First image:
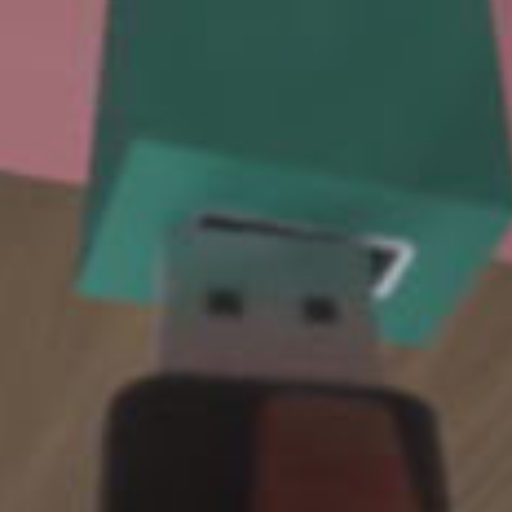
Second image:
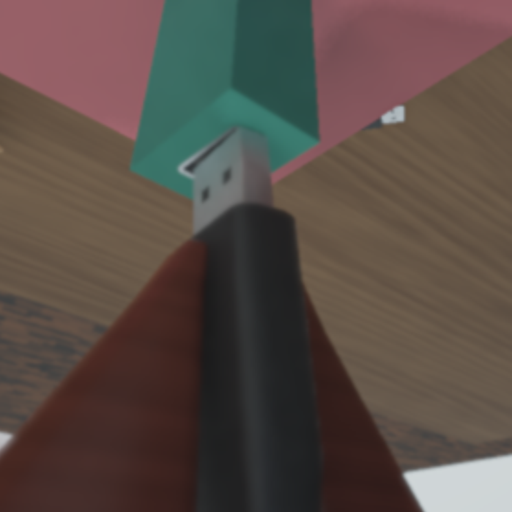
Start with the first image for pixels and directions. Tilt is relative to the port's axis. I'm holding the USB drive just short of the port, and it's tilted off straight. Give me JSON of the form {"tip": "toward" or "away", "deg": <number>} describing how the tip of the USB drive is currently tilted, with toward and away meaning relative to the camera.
{"tip": "away", "deg": 7}
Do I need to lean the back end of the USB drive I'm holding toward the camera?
No.
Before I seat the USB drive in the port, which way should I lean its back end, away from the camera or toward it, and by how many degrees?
Away from the camera, by 7 degrees.
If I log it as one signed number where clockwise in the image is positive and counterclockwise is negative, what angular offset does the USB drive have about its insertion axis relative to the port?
-7°
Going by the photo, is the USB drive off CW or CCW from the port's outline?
It's off 7° CCW.
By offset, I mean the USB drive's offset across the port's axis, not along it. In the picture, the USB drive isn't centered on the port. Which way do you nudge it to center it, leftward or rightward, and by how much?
Rightward, 2 mm
